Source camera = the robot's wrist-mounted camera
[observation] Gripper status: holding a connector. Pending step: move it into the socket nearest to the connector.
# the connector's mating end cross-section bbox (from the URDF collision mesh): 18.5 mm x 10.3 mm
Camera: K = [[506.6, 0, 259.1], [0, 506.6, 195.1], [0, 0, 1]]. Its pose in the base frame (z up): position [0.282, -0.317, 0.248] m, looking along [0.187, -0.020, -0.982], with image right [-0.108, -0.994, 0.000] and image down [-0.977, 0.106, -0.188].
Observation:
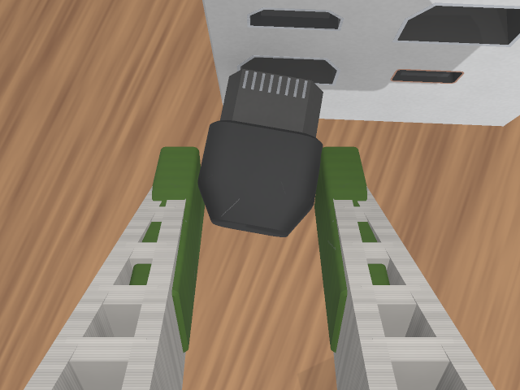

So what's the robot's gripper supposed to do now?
Swing the connector's tail end 8° to the right, pivoting on its tip. Shift the connector 2.3 mm to the right and 2.3 mm away from the viewer. Then push it straight in.

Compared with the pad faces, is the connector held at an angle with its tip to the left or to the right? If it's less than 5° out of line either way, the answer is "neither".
Right

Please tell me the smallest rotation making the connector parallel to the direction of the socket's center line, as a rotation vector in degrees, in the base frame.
[0, -1, 8]

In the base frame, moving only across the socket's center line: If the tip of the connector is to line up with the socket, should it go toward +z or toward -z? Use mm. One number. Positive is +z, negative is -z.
-2.2

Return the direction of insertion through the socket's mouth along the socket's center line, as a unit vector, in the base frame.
[0.99, -0.15, 0.00]

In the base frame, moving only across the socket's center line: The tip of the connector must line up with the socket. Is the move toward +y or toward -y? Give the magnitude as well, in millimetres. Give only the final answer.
2.3 mm -y

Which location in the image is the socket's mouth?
(288, 70)

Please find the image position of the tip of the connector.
(276, 85)

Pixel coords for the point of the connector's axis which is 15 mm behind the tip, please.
(262, 158)

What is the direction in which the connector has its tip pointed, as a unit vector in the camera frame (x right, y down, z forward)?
[0.18, -0.96, 0.21]

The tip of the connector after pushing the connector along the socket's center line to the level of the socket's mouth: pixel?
(276, 65)
